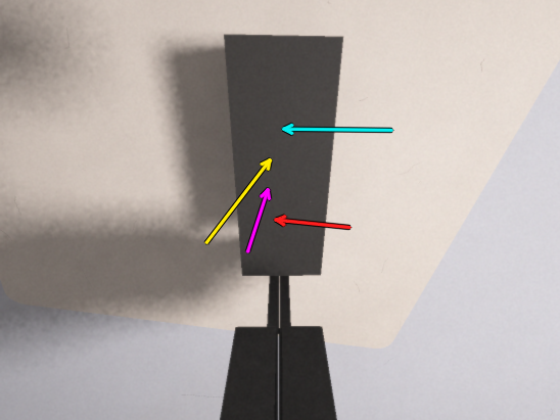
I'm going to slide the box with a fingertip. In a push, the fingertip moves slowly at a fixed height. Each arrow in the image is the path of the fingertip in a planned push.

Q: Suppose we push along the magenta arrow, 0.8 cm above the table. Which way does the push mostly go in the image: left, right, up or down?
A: up

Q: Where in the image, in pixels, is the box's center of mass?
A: [282, 157]

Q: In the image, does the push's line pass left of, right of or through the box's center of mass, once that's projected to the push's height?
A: Through it

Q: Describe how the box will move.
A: It slides along with almost no turn.
